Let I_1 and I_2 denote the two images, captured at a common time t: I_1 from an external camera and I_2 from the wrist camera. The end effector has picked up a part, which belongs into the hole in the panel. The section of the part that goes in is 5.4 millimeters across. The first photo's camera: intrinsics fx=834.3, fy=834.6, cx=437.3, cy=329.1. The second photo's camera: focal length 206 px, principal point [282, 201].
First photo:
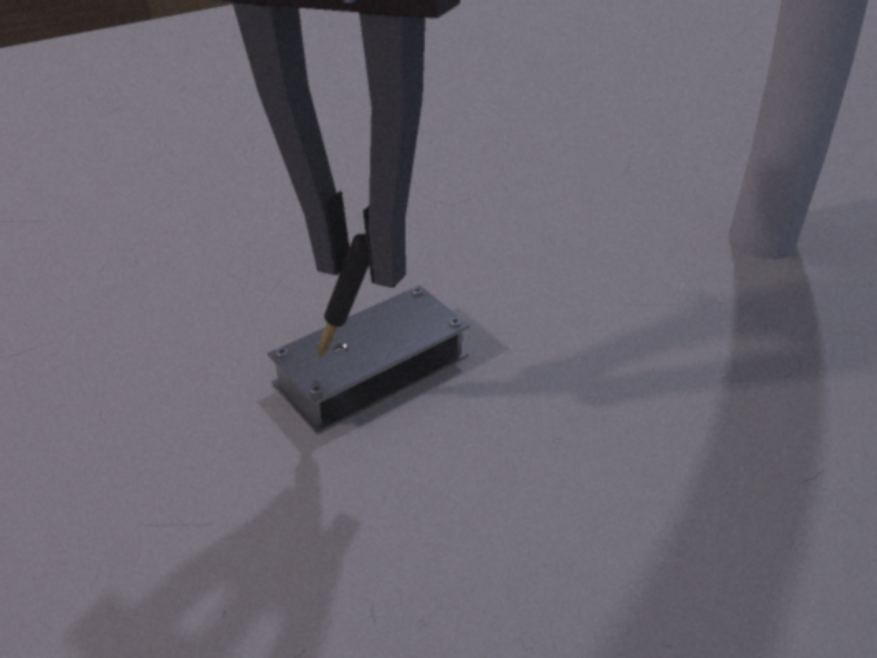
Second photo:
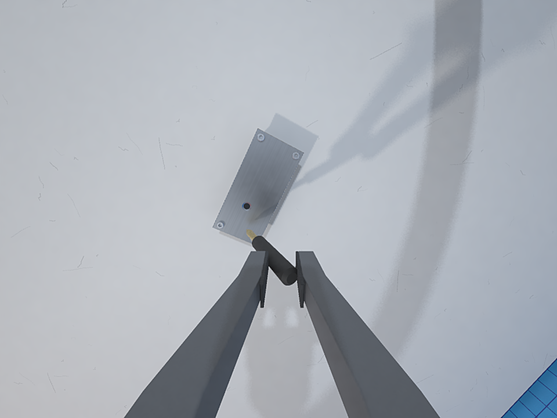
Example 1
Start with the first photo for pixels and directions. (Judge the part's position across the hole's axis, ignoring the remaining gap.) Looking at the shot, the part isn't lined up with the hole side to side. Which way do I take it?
Right
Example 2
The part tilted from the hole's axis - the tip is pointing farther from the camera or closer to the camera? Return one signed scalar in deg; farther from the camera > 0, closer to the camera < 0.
12
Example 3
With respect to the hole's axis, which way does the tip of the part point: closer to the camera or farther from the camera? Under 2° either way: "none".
farther
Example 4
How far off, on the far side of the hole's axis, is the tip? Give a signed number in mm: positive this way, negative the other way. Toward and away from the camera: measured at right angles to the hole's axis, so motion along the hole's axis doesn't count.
-15.0
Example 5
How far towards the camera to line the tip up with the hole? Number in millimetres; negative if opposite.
-15.0
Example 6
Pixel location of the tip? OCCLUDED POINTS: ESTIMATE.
[319, 357]
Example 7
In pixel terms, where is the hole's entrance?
[340, 349]
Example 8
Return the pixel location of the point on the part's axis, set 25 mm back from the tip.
[332, 325]
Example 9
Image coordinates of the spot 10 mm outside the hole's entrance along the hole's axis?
[339, 333]
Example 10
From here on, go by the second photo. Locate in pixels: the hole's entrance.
[246, 206]
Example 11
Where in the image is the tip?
[246, 229]
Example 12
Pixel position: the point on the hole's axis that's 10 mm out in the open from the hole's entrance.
[245, 209]
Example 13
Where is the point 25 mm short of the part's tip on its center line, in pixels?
[256, 239]
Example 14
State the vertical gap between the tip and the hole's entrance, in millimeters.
8.8
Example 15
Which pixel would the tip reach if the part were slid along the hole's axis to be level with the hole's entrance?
[247, 226]
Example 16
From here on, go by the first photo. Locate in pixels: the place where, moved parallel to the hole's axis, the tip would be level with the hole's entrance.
[320, 371]
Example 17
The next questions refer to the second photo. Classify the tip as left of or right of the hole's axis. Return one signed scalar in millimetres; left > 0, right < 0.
-4.4
